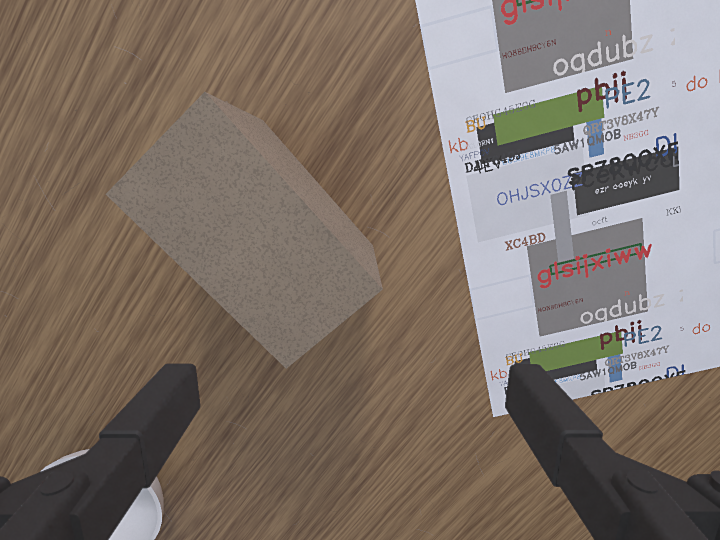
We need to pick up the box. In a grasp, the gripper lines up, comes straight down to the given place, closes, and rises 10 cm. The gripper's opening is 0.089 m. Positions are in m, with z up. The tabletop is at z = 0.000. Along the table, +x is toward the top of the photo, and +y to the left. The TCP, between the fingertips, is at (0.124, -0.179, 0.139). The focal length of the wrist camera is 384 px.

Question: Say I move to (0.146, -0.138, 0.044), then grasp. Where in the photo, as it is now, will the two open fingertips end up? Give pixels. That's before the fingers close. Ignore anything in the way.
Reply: (186, 245) and (361, 246)

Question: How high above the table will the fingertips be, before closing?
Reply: 0.044 m

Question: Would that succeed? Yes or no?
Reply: No

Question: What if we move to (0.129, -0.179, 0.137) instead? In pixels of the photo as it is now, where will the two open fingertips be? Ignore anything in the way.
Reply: (200, 366) and (504, 366)

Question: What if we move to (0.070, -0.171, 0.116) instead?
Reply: (218, 478) and (449, 477)

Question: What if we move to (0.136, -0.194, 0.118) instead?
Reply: (264, 319) and (530, 320)

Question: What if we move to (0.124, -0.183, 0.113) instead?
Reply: (240, 345) and (491, 345)

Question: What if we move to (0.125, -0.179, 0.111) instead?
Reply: (229, 340) and (477, 341)
